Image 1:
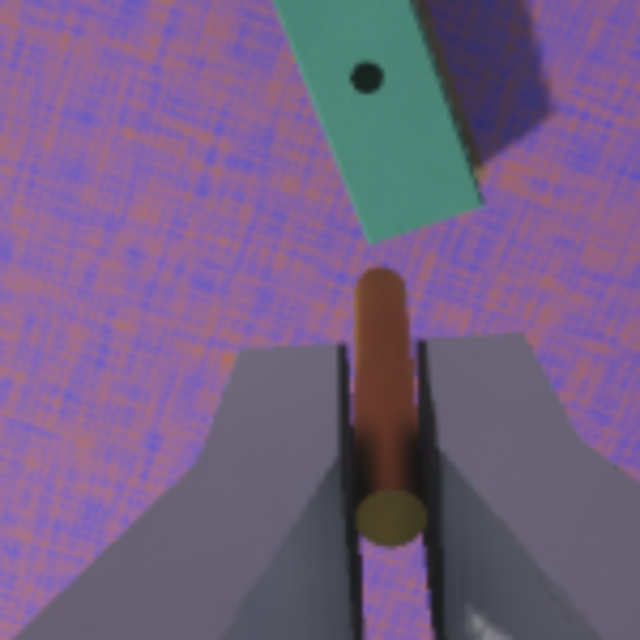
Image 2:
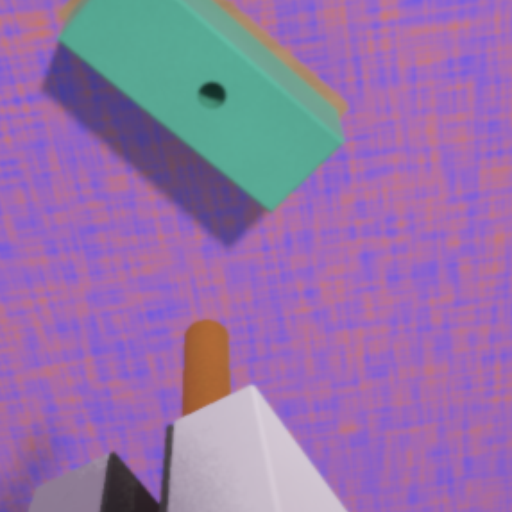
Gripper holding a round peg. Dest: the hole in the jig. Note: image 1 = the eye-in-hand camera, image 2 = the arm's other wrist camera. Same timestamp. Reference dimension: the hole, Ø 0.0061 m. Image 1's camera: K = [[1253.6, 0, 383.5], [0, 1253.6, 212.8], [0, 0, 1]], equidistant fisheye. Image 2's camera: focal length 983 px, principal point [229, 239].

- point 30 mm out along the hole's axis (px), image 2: [209, 153]
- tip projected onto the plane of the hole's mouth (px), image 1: [364, 75]
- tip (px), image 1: [380, 290]
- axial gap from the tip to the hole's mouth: 89.2 mm
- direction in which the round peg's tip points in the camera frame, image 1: [-0.02, -0.36, 0.93]
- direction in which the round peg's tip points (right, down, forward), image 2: [-0.02, -0.49, 0.87]
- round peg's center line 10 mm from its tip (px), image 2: [206, 385]
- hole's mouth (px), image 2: [212, 95]
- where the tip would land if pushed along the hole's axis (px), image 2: [215, 95]
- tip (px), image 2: [206, 338]
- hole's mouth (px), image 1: [367, 77]
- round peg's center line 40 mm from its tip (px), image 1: [389, 484]
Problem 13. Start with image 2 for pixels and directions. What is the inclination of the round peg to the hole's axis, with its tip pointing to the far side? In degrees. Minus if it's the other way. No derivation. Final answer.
0
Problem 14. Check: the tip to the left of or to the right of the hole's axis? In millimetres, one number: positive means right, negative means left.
0.7
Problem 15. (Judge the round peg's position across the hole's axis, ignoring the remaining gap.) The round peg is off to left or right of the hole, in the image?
Right
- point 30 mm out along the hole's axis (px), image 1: [371, 129]
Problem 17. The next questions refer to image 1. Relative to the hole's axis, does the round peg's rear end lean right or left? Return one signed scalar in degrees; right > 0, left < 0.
-1
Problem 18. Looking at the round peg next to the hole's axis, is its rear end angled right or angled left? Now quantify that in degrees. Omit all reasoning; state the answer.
left, 1 degree
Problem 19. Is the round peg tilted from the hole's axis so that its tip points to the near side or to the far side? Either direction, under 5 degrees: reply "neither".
neither
